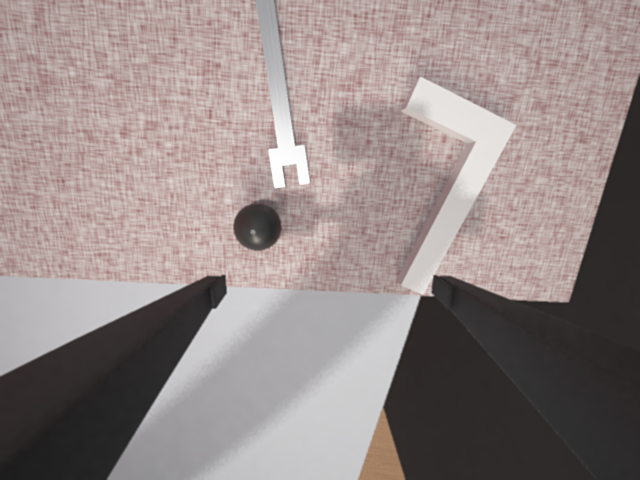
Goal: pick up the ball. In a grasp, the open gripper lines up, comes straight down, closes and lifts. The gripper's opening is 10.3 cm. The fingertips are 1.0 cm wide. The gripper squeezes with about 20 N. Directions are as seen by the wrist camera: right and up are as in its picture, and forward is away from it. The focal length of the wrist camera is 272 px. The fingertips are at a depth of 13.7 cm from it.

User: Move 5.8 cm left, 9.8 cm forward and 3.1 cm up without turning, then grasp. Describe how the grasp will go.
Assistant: It's held firmly, and lifts cleanly.

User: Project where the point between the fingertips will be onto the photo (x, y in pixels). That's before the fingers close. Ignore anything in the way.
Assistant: (258, 229)

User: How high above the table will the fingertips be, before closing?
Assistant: 2.3 cm
